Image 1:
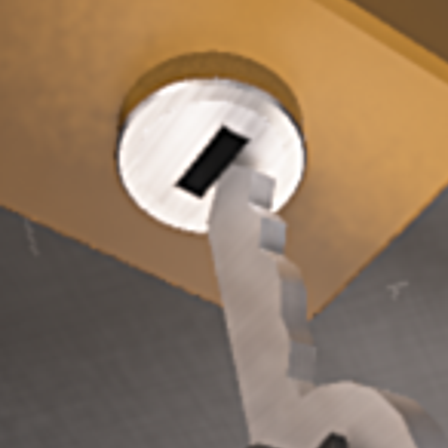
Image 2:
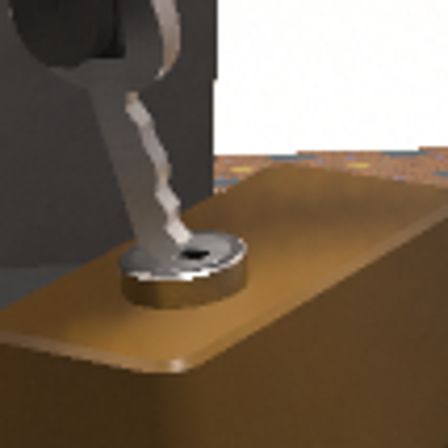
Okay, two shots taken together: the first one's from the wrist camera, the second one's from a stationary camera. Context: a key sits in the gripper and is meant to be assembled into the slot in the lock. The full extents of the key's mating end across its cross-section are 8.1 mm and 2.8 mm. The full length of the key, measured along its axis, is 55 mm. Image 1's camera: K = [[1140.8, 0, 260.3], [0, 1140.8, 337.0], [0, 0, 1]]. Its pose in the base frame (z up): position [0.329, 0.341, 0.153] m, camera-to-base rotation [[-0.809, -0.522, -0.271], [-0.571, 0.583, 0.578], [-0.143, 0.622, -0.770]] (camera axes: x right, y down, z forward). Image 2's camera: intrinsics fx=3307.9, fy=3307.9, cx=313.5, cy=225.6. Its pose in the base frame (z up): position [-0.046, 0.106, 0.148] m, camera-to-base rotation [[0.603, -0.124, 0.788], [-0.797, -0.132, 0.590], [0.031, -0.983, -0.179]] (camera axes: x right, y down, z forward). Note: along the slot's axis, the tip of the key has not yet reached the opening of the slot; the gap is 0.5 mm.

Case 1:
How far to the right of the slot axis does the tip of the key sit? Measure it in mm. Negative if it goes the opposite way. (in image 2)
-1.6

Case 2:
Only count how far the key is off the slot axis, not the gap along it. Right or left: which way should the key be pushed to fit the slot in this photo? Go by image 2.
It should be pushed to the right.

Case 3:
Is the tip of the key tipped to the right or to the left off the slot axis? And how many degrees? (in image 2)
Right, 9°

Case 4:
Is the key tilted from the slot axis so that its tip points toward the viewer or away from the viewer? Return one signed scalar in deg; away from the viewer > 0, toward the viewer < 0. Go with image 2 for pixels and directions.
7

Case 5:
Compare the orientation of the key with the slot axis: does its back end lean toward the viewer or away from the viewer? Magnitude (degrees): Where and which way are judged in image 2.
Toward, 7°

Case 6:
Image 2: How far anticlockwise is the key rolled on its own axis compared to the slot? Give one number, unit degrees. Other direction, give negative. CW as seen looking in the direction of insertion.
0

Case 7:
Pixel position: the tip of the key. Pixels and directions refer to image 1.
(236, 176)

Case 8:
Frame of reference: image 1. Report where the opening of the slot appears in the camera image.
(211, 162)

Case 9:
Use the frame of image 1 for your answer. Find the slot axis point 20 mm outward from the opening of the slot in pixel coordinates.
(213, 311)

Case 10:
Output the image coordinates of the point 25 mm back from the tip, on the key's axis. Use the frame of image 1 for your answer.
(286, 393)

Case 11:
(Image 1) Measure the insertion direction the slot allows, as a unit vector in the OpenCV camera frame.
[-0.04, -0.72, 0.69]

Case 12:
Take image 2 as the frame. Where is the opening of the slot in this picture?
(181, 252)

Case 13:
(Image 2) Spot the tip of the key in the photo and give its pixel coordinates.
(170, 256)

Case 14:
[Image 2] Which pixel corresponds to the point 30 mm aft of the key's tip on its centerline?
(111, 71)

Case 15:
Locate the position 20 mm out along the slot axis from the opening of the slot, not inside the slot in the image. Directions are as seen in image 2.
(165, 119)

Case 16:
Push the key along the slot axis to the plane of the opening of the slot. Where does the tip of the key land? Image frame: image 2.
(171, 259)

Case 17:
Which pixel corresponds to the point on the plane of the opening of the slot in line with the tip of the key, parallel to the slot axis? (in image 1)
(236, 173)

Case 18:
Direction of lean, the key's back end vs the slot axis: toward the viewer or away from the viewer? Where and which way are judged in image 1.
Away
